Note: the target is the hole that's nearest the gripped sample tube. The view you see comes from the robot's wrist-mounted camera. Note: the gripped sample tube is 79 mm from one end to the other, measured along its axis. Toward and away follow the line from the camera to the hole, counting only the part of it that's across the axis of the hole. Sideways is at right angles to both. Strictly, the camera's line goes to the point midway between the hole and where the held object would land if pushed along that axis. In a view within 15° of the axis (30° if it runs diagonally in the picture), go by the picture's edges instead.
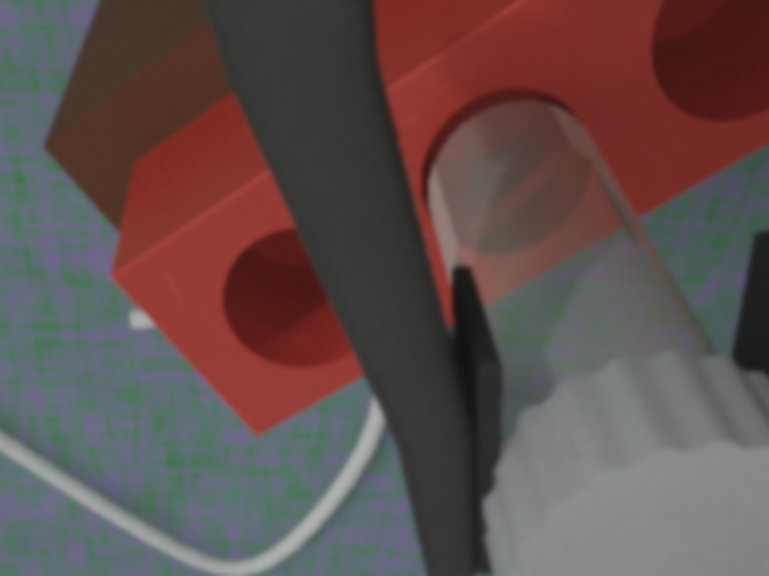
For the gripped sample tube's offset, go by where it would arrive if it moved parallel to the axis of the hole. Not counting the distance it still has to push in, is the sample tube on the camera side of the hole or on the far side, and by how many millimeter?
On the camera side, 0.8 mm.
